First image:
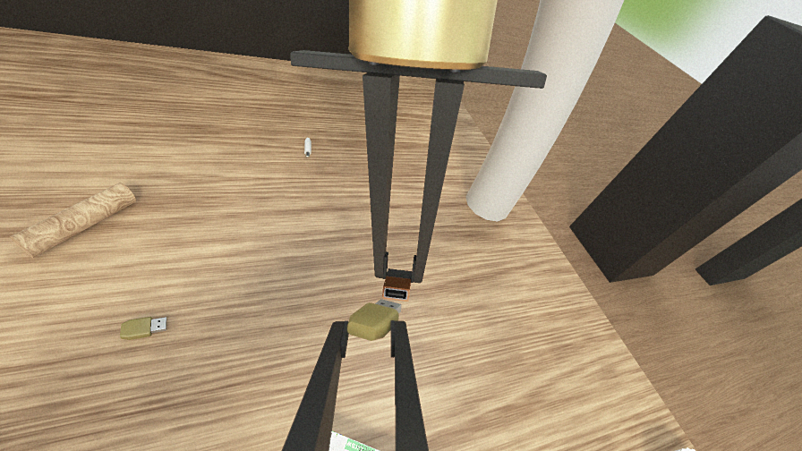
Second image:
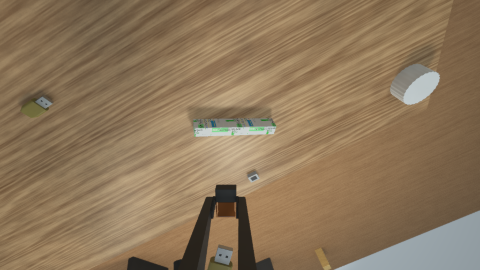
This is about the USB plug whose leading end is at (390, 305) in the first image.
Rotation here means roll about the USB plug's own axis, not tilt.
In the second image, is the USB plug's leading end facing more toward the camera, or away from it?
toward
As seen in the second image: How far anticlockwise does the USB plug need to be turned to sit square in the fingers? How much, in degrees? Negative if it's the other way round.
-7
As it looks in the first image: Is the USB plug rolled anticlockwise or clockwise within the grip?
clockwise
